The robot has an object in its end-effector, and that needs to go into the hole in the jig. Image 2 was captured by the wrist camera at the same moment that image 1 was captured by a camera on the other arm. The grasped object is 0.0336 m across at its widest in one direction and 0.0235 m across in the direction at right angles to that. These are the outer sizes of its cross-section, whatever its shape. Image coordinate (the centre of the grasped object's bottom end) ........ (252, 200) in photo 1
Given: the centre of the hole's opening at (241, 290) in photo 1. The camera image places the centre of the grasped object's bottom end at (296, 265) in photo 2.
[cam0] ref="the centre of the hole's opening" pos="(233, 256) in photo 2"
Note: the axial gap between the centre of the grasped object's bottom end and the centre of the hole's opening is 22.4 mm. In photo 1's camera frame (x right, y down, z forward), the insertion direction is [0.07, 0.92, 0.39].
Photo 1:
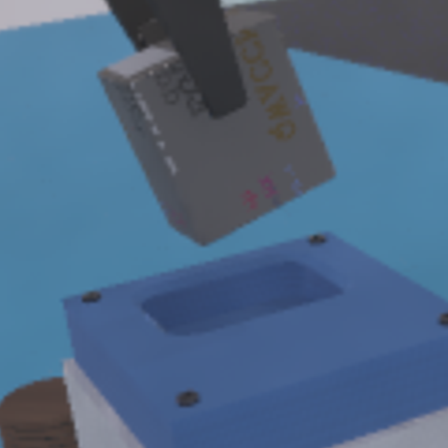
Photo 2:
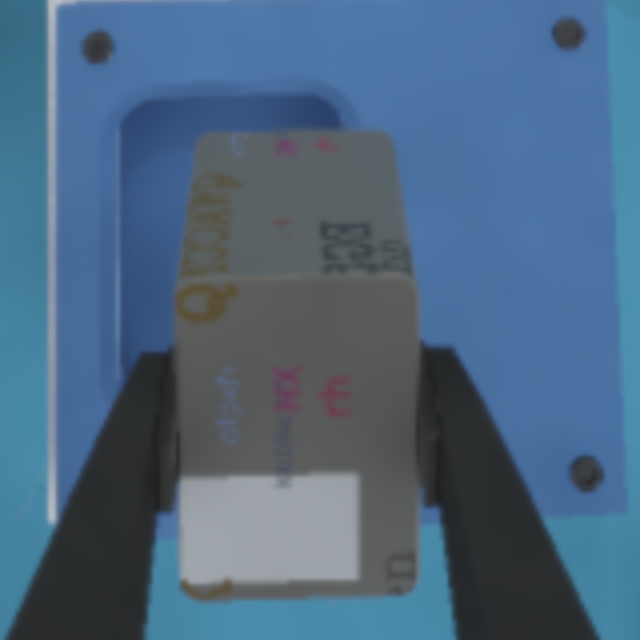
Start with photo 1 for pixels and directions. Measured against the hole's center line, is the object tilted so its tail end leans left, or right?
left

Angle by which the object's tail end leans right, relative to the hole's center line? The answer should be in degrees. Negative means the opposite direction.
-15

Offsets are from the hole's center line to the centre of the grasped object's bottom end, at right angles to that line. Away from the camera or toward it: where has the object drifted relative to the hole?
Toward it

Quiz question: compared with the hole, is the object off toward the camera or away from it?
Toward it

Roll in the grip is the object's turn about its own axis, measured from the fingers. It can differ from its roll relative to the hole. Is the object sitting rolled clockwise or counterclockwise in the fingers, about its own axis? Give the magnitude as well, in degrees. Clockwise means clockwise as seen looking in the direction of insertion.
0°

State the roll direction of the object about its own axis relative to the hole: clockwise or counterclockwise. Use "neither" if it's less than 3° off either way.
neither

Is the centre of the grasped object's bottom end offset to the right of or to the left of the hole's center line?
right

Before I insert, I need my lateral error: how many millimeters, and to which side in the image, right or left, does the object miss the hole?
5.2 mm, right

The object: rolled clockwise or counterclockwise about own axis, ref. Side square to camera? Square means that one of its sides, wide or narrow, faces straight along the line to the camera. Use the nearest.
counterclockwise
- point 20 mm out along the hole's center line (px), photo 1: (229, 206)
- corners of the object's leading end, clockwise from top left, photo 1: (167, 225), (296, 158), (340, 174), (203, 248)
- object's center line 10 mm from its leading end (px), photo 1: (234, 159)
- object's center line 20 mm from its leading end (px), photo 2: (297, 352)
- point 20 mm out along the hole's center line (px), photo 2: (237, 289)
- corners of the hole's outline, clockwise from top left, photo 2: (114, 100), (346, 93), (354, 413), (115, 425)
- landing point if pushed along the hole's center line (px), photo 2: (285, 230)
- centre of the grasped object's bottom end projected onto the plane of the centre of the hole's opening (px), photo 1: (265, 295)
